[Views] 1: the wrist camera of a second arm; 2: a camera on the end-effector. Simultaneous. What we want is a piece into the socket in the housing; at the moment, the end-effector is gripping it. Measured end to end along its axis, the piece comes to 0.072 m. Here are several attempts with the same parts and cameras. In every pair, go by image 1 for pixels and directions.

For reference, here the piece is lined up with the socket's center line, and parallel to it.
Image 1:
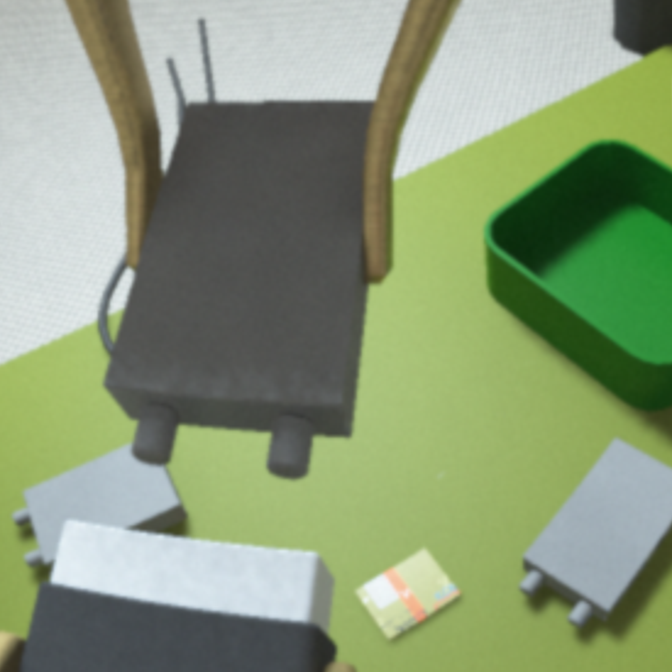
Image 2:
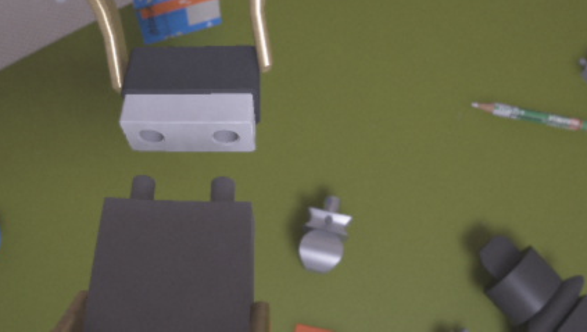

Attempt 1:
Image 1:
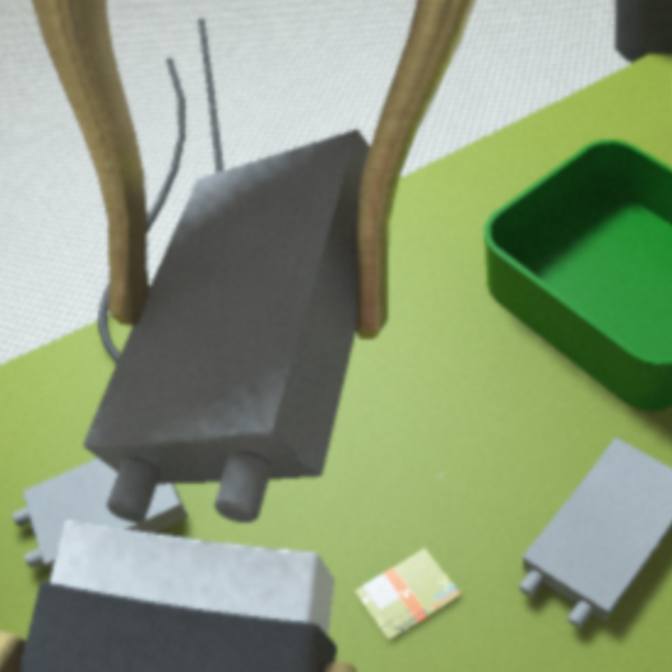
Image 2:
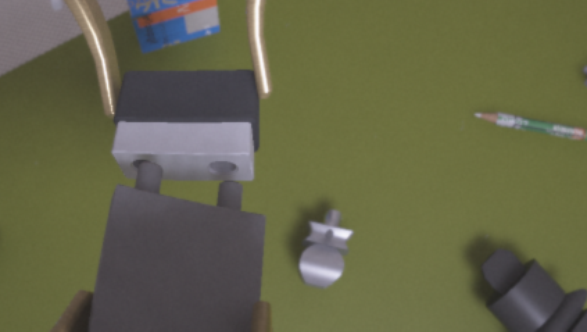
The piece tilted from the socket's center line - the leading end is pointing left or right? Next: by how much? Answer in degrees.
Left, 6 degrees

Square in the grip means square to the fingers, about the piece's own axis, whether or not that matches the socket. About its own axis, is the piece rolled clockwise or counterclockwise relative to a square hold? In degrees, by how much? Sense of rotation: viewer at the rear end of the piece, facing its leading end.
Clockwise, 24 degrees

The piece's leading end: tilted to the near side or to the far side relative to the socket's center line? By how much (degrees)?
Near side, 5 degrees

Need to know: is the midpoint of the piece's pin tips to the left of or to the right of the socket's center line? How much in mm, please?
Left, 4.4 mm

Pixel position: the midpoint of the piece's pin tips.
[176, 515]

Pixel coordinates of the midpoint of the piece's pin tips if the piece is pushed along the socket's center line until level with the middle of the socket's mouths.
[171, 542]

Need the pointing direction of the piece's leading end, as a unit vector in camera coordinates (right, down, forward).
[-0.17, 0.64, -0.74]

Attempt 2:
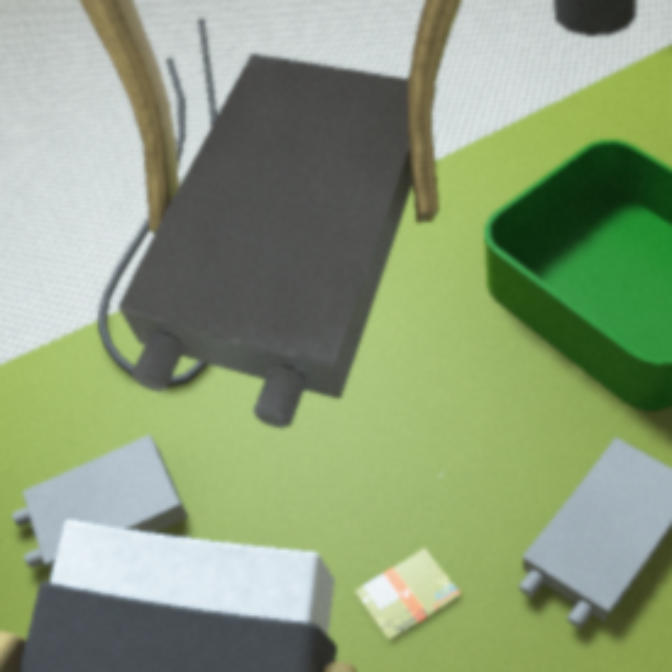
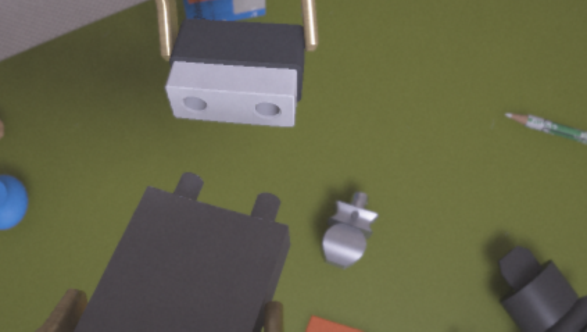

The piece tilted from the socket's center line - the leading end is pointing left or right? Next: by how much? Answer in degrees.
Left, 10 degrees

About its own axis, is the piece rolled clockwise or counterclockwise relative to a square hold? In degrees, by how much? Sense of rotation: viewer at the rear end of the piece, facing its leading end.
Counterclockwise, 3 degrees

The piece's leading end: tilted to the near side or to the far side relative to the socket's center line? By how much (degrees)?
Far side, 4 degrees

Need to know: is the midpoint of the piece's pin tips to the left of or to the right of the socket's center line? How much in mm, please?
Left, 3.3 mm

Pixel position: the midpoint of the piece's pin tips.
[207, 402]

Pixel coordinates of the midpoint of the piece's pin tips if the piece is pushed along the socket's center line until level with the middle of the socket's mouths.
[177, 551]

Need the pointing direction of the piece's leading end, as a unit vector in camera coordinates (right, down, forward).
[-0.28, 0.72, -0.63]

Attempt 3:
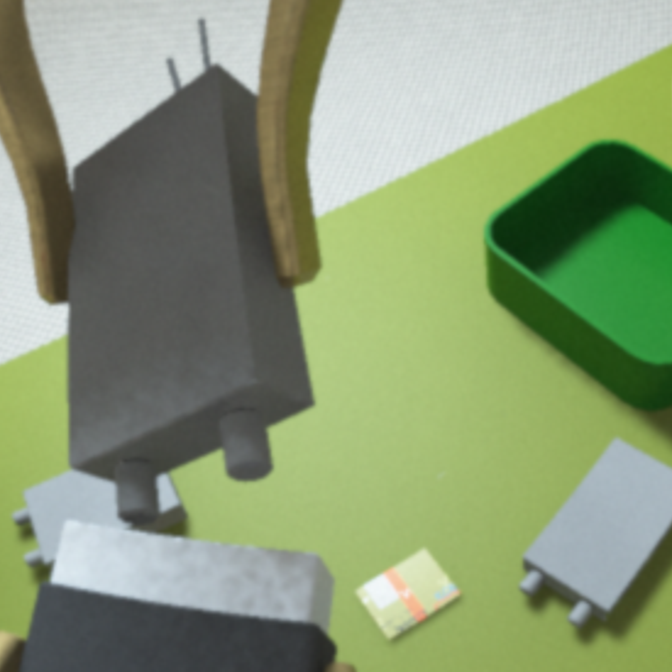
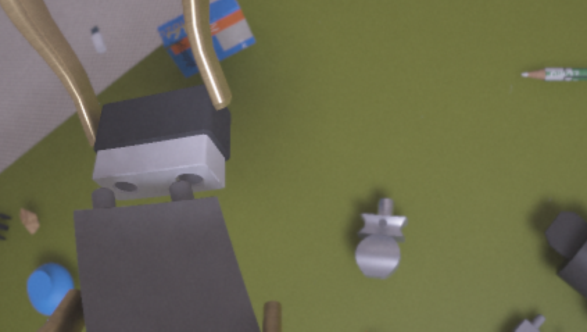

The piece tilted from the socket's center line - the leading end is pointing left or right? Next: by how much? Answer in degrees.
Right, 16 degrees

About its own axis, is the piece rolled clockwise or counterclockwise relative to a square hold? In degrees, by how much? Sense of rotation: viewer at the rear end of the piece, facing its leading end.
Clockwise, 13 degrees

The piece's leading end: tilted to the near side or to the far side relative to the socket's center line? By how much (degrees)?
Near side, 5 degrees

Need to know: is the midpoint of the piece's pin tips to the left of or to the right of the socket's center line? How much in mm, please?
Left, 2.6 mm

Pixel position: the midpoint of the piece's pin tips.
[192, 498]

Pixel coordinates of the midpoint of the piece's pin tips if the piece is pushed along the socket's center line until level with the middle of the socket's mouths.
[184, 537]

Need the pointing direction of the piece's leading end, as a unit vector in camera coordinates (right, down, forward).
[0.20, 0.70, -0.68]
